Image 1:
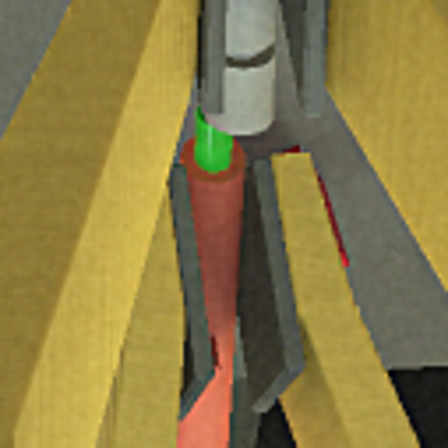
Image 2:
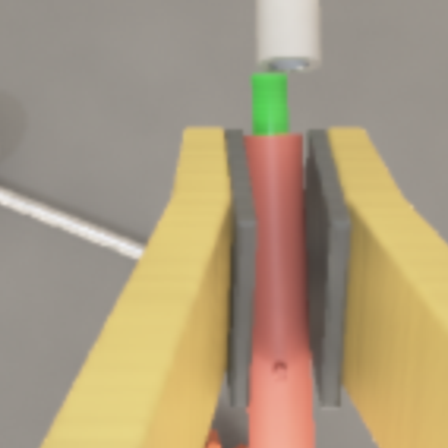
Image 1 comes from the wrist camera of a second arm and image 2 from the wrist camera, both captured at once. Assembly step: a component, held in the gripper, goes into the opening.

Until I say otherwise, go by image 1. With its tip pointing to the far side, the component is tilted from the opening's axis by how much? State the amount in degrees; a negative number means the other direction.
-14

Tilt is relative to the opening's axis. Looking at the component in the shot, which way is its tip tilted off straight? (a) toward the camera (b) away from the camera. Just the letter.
a
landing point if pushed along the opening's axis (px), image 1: (215, 107)
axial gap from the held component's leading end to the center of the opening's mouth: 1 mm
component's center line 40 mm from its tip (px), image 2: (281, 425)
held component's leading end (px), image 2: (268, 74)
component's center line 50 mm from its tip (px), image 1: (200, 404)
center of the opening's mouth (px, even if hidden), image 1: (238, 115)
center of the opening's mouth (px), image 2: (289, 64)
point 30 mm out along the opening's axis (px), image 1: (233, 347)
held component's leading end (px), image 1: (215, 112)
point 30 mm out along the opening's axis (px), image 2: (296, 328)
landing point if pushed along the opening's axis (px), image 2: (268, 69)
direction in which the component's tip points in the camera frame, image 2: [-0.02, -0.99, 0.14]
